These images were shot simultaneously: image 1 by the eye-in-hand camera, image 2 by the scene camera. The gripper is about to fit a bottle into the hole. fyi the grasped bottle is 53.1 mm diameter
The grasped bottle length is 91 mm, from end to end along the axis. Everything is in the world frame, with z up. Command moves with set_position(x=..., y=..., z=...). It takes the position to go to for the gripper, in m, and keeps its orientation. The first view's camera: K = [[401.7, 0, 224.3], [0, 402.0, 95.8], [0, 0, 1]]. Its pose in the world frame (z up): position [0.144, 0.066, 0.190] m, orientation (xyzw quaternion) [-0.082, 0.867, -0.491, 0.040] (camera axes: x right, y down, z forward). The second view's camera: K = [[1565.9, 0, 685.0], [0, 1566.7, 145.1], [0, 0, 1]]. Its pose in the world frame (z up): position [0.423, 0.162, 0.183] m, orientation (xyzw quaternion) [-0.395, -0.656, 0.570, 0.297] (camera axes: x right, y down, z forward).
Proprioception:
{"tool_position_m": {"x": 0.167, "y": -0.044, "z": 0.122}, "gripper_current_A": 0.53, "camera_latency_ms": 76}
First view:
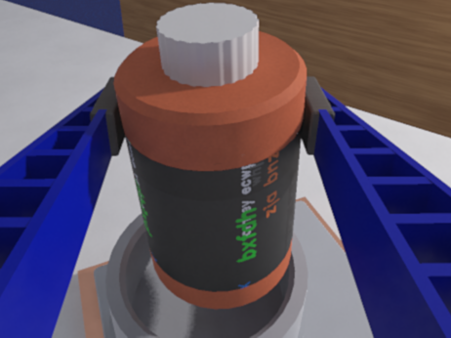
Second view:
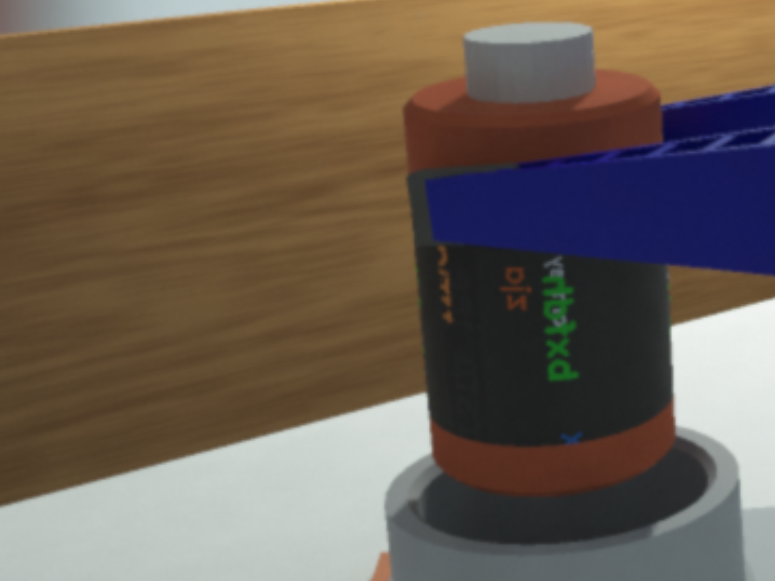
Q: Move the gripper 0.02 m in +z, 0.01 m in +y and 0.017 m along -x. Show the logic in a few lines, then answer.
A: Now at {"x": 0.167, "y": -0.044, "z": 0.122}
Move by {"x": -0.017, "y": 0.010, "z": 0.020}
x: 0.167 - 0.017 = 0.150
y: -0.044 + 0.010 = -0.034
z: 0.122 + 0.020 = 0.142
Answer: set_position(x=0.150, y=-0.034, z=0.142)
